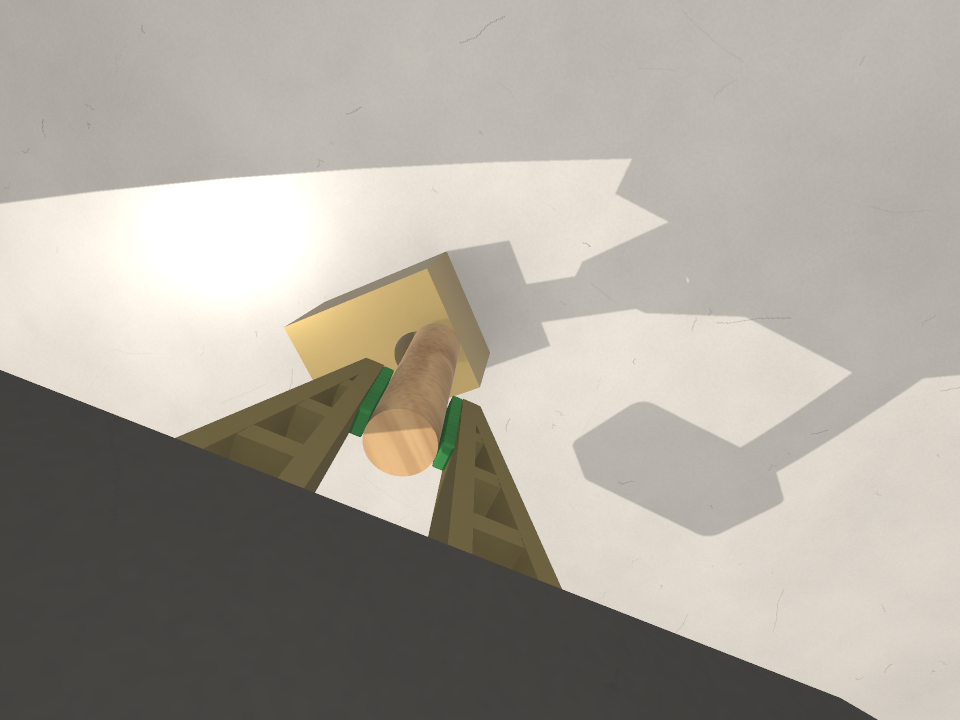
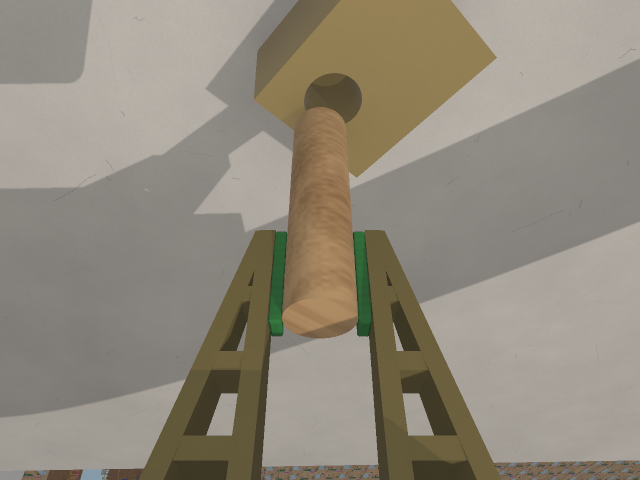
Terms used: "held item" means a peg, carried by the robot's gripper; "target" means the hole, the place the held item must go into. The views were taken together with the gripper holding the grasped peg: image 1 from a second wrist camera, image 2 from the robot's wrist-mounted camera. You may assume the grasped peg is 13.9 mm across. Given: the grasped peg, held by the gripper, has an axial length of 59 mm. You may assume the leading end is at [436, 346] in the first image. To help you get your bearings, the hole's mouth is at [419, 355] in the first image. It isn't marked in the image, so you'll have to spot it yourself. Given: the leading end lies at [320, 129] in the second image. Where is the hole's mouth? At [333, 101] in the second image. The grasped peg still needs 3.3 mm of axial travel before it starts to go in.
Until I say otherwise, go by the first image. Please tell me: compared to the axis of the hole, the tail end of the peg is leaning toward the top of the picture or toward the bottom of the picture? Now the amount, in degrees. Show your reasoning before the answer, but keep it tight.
Leading end at [436, 346]
50 mm back along its center line: [408, 422]
If it were straight, that would be at [387, 428]
The difference has a component of 6.7 px toward the top of the picture
At about 4.45 px/mm, that's 6.7 / 4.45 = 1.5 mm
Its tail end leans asin(1.5 / 50) = 2° that way, so its leading end points toward the bottom of the picture
Answer: up, 2 degrees
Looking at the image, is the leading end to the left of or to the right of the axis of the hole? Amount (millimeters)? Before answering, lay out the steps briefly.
Leading end at [436, 346], hole at [419, 355]
Gap along the axis ≈ 3.3 mm
Pushed straight in, it lands at [438, 342]
Its miss has a component of 19.7 px to the right
Scale that way ≈ 3.28 px/mm
Offset = 19.7 / 3.28 = 6.0 mm
Answer: right, 6.0 mm
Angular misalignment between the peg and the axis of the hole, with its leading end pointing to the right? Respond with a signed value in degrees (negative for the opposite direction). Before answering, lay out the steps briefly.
Leading end at [436, 346]
50 mm back along its center line: [408, 422]
If it were straight, that would be at [387, 428]
The difference has a component of 21.1 px to the right
At about 4.87 px/mm, that's 21.1 / 4.87 = 4.3 mm
Its tail end leans asin(4.3 / 50) = 5° that way, so its leading end points to the left
Answer: -5
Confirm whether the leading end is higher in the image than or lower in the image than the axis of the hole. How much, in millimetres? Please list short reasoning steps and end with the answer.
Leading end at [436, 346], hole at [419, 355]
Gap along the axis ≈ 3.3 mm
Pushed straight in, it lands at [438, 342]
Its miss has a component of 13.8 px toward the top of the picture
Scale that way ≈ 3.14 px/mm
Offset = 13.8 / 3.14 = 4.4 mm
Answer: higher, 4.4 mm
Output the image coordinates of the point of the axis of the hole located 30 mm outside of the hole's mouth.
[391, 397]
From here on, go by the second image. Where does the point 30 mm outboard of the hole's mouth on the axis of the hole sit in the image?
[345, 168]
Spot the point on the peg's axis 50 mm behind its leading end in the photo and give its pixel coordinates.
[320, 280]
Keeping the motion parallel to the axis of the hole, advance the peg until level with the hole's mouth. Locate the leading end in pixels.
[319, 123]
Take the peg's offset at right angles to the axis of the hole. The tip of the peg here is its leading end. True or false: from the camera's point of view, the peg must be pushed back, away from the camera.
False
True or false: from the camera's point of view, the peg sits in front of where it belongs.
False
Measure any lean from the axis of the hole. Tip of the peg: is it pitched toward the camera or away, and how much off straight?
Toward, 3°
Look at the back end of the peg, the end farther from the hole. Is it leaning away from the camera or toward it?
Away
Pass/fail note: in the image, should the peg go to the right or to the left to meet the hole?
To the right
